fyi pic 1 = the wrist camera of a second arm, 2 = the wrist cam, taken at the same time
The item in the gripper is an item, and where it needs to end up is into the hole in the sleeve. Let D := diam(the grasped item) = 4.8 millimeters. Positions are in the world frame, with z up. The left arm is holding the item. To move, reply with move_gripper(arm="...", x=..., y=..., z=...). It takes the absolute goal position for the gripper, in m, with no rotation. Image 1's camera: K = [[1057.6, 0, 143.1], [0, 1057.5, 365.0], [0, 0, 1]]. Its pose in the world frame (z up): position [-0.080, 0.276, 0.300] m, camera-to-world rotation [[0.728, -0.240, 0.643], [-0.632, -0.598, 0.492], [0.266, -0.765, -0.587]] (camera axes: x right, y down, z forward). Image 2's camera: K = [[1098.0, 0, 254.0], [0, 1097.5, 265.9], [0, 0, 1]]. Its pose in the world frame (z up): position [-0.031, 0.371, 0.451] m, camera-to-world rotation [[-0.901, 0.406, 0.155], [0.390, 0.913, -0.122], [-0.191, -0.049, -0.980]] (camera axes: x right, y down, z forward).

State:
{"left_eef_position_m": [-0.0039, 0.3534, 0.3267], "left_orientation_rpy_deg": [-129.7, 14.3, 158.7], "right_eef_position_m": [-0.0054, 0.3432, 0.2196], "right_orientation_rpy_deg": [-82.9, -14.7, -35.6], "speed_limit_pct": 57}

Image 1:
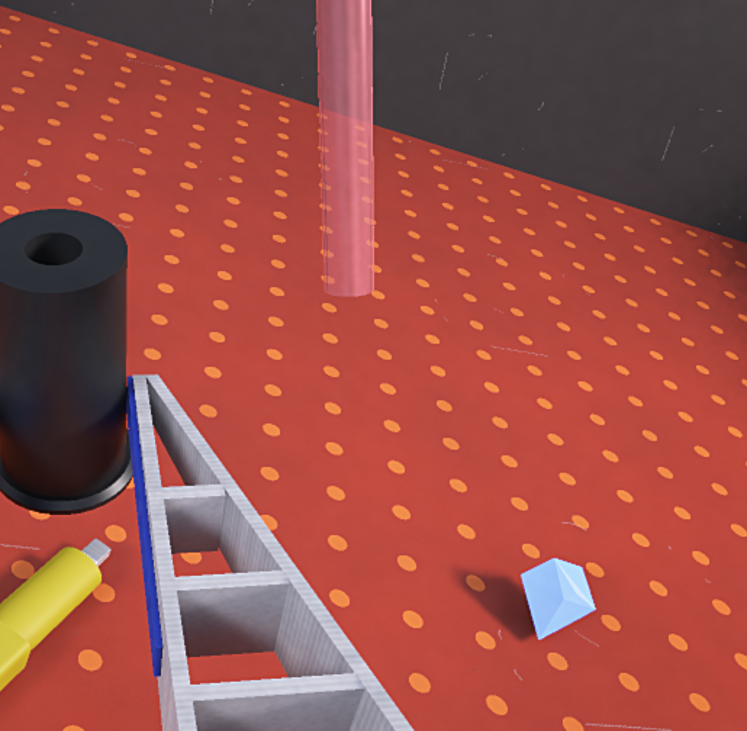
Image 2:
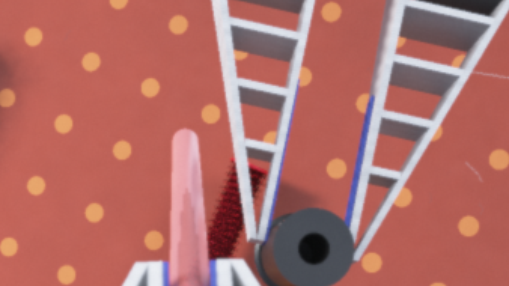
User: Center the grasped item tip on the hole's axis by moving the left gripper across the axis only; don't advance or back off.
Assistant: move_gripper(arm="left", x=-0.0180, y=0.3814, z=0.3199)
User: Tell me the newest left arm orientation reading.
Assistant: [-129.7, 14.3, 158.7]
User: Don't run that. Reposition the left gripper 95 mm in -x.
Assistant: move_gripper(arm="left", x=-0.0989, y=0.3534, z=0.3267)
